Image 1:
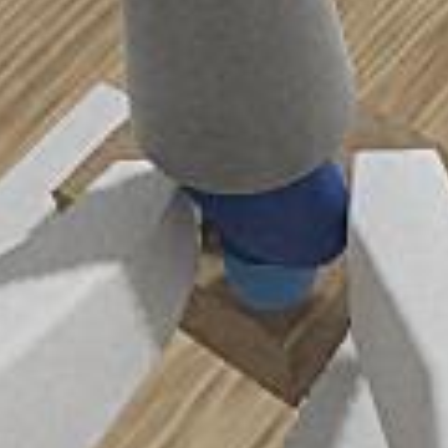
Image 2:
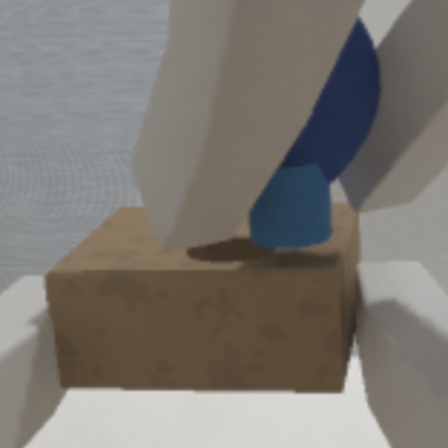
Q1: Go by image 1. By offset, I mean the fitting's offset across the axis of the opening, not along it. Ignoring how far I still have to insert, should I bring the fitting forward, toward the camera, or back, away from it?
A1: I should bring it back.
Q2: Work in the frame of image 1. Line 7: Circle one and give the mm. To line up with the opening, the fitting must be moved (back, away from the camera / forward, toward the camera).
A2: Back, away from the camera, 8.5 mm
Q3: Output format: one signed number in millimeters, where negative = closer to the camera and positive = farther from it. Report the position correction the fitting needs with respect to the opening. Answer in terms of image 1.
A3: 8.5
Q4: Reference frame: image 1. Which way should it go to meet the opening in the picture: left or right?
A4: Left
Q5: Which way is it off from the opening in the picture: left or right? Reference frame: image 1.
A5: Right
